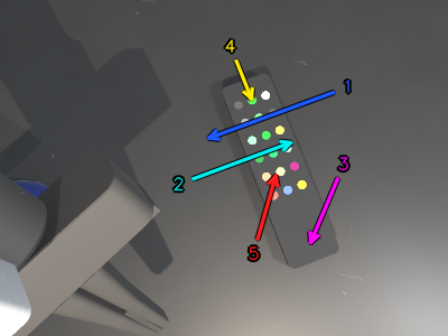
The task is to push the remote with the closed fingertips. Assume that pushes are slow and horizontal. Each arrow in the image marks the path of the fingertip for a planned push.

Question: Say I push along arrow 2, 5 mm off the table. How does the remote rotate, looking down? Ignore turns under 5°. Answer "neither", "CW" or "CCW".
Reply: CW
